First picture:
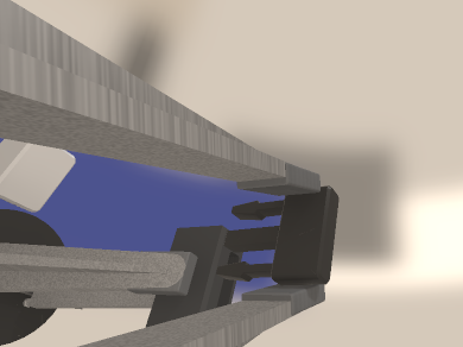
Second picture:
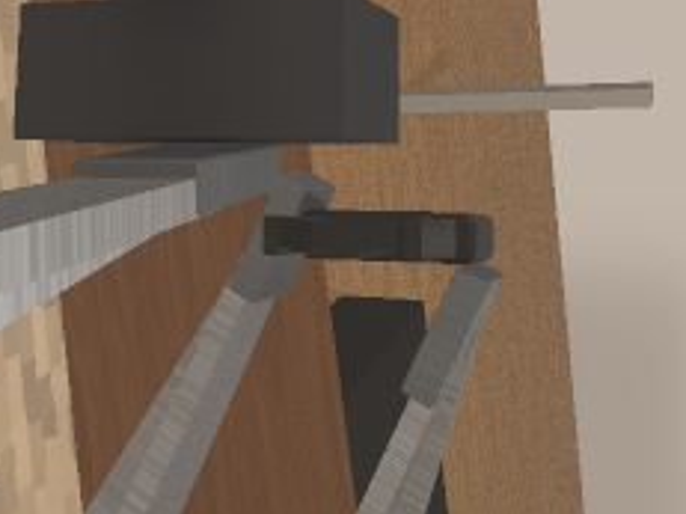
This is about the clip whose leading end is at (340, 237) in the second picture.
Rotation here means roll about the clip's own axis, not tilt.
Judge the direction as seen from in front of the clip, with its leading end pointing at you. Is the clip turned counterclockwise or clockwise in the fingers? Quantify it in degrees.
25° counterclockwise
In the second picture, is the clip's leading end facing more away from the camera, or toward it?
Toward
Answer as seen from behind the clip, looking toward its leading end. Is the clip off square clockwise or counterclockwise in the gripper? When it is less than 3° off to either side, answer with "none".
Clockwise
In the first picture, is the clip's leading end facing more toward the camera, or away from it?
Away
